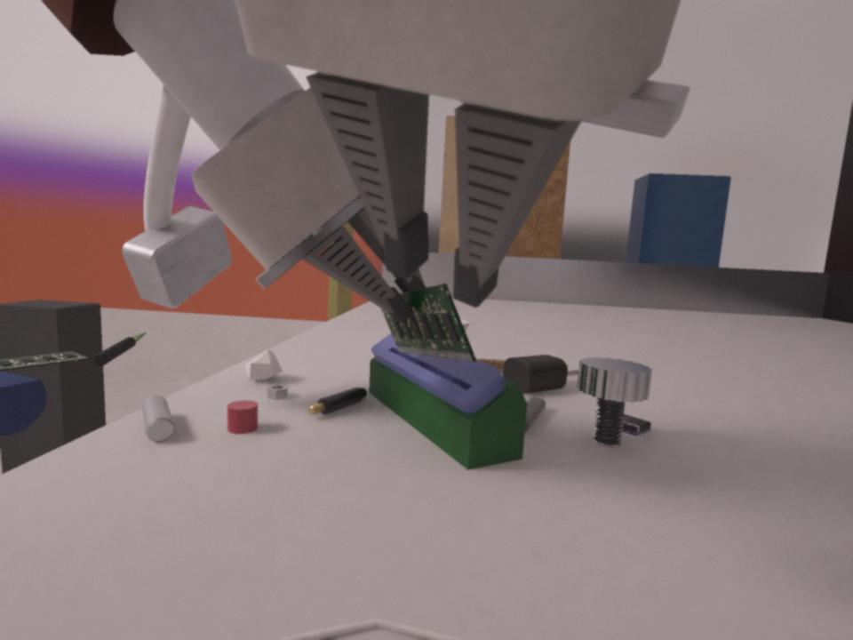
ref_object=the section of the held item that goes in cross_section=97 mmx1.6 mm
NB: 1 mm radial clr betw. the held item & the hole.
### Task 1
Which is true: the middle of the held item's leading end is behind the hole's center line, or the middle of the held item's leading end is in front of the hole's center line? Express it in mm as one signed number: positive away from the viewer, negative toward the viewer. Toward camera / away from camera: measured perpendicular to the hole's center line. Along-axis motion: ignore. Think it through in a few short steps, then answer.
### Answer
Leading end at (430, 355), hole at (423, 364)
Gap along the axis ≈ 17.4 mm
Pushed straight in, it lands at (445, 381)
Its miss has a component of 24.9 px toward the viewer
Scale that way ≈ 0.84 px/mm
Offset = 24.9 / 0.84 = 29.6 mm
Answer: -29.6

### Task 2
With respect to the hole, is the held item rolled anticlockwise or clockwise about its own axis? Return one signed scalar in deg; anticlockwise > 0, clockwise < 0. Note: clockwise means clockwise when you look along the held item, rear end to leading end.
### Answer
-1

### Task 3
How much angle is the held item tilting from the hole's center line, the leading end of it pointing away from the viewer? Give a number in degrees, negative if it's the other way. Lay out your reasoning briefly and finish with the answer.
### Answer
Leading end at (430, 355)
30 mm back along its center line: (409, 302)
If it were straight, that would be at (404, 308)
The difference has a component of 4.6 px away from the viewer
At about 0.65 px/mm, that's 4.6 / 0.65 = 7.1 mm
Its rear end leans asin(7.1 / 30) = 14° that way, so its leading end points toward the viewer
Answer: -14
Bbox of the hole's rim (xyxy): [388, 346, 471, 389]
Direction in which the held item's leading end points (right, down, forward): [0.37, 0.92, 0.13]
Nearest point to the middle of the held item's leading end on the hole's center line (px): (410, 341)
